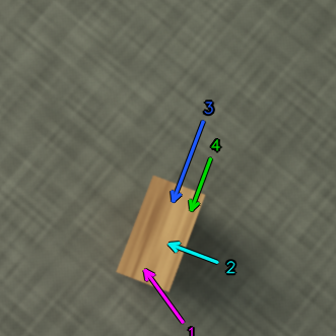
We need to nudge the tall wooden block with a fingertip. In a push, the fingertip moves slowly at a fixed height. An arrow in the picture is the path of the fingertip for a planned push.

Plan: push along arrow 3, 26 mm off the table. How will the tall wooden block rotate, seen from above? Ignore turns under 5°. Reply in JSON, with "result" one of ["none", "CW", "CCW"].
{"result": "none"}
